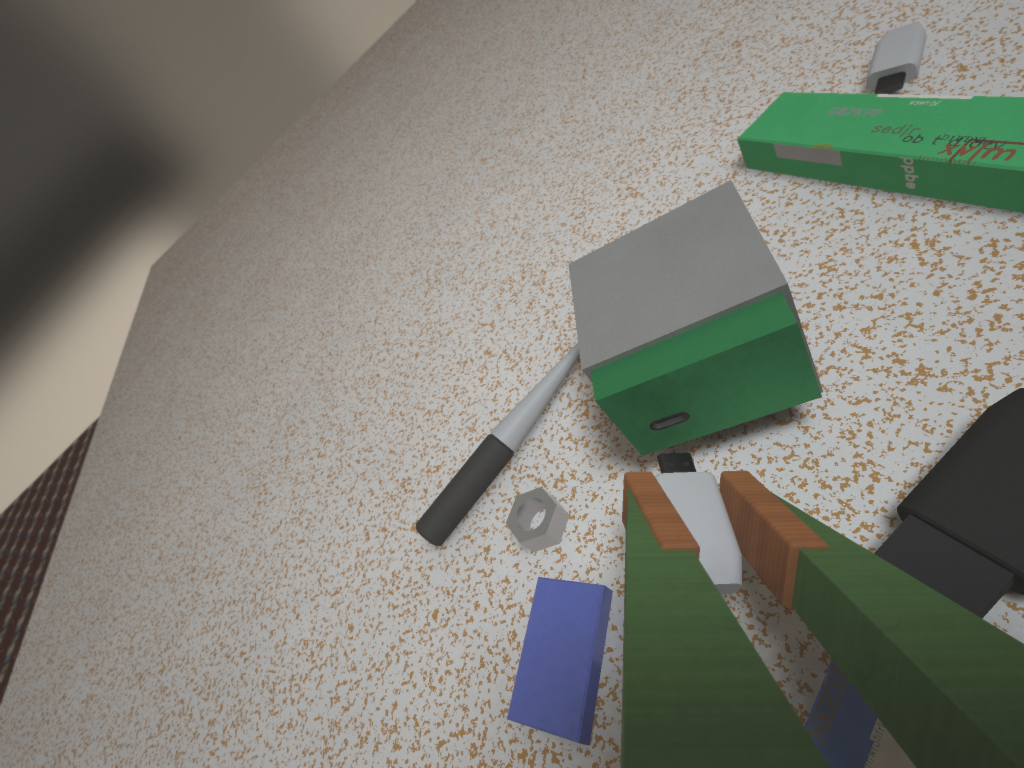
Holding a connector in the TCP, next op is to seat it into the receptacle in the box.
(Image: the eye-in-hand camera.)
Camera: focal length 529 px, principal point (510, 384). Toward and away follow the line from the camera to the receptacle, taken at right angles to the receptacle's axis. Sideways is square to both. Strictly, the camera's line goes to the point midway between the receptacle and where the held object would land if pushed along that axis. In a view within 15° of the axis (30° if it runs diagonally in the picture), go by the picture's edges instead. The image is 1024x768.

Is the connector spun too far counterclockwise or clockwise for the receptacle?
Clockwise
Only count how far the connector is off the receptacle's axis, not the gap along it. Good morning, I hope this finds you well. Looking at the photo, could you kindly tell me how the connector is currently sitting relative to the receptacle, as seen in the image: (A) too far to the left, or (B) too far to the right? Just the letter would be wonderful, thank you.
A
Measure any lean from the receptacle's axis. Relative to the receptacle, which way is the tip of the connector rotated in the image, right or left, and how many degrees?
Left, 2 degrees
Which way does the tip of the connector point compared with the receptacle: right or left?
Left
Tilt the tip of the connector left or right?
Right
